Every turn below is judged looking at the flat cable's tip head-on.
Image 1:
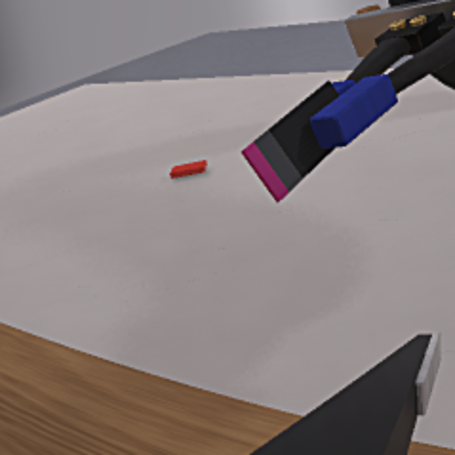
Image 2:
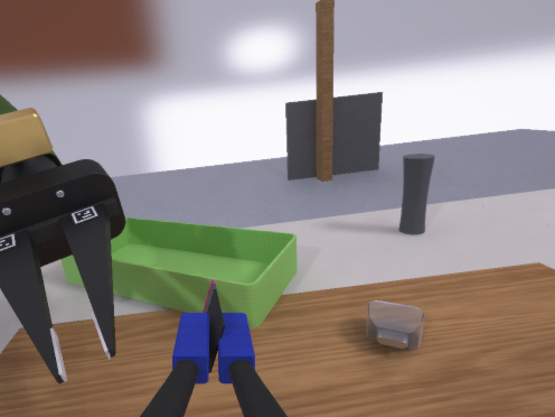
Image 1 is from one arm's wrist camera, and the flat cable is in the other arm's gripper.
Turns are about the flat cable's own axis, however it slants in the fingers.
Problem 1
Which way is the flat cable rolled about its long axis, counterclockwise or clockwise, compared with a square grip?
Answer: counterclockwise
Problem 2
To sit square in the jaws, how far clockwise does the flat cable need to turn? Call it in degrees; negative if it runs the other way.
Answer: +16
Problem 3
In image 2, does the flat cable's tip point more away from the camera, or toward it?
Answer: away
